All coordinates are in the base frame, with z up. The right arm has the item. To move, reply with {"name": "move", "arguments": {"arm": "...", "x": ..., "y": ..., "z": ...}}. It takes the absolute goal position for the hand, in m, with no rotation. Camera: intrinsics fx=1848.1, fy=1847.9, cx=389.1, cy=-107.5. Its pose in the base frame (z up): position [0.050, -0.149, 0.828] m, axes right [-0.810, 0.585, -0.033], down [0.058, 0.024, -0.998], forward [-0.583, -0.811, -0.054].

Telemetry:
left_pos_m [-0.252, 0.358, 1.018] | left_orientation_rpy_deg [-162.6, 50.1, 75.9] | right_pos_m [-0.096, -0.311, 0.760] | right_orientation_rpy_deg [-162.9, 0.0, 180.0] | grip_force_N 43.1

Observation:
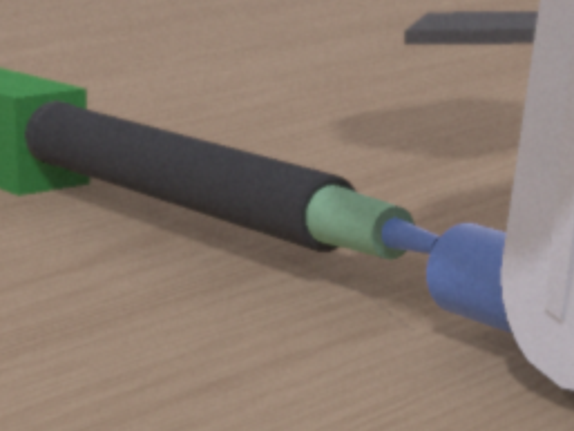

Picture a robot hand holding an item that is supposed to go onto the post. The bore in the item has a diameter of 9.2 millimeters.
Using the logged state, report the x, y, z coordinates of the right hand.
[-0.096, -0.311, 0.760]
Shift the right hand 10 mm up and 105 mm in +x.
{"name": "move", "arguments": {"arm": "right", "x": 0.009, "y": -0.311, "z": 0.770}}
